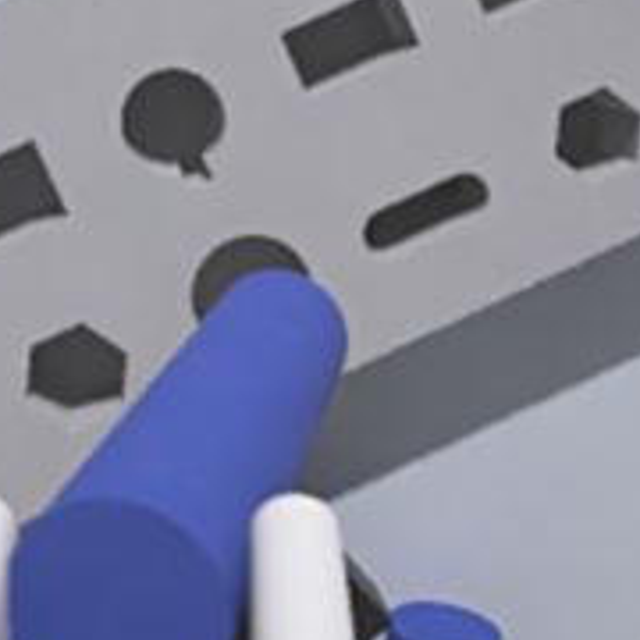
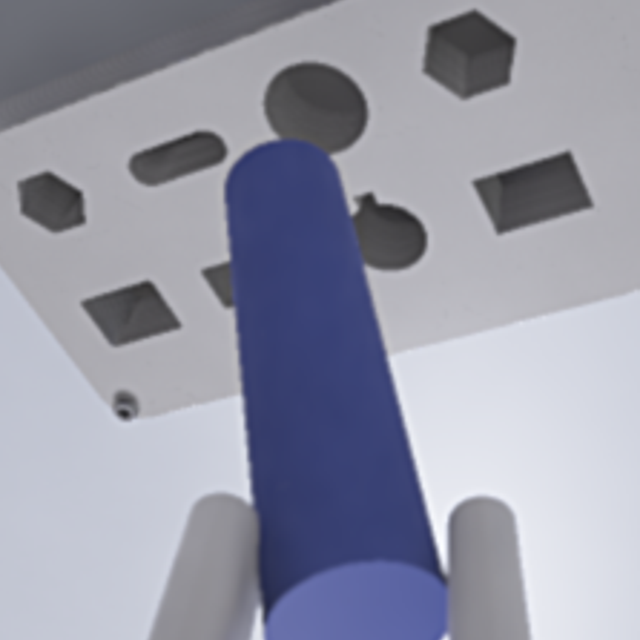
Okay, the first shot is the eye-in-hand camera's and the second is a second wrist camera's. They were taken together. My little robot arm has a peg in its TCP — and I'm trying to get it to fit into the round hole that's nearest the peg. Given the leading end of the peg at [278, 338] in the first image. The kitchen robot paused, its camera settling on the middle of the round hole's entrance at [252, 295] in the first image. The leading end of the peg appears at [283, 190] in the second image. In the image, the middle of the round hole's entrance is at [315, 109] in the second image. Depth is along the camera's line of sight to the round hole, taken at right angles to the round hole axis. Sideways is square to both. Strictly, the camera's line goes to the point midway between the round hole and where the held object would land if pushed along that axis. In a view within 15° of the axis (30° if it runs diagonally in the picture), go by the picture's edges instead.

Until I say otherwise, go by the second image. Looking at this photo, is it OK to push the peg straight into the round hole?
No. Swing the peg's back end 16° left and 8° away from the camera, pivoting on its tip. Then guide it straight in.

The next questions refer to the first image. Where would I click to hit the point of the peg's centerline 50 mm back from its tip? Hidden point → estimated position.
[213, 448]

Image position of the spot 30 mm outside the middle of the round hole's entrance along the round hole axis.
[278, 339]

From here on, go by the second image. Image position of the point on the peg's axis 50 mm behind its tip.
[314, 370]

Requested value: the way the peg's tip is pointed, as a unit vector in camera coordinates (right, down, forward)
[-0.17, -0.52, 0.84]

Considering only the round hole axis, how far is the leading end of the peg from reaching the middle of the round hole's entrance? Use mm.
30 mm

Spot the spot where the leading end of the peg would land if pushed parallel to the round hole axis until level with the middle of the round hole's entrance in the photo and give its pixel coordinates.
[315, 110]

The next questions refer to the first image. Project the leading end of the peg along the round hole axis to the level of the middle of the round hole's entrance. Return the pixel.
[253, 295]

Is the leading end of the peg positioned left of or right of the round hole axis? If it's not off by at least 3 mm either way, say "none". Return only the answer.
none

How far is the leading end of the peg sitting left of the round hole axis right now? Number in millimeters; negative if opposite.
0
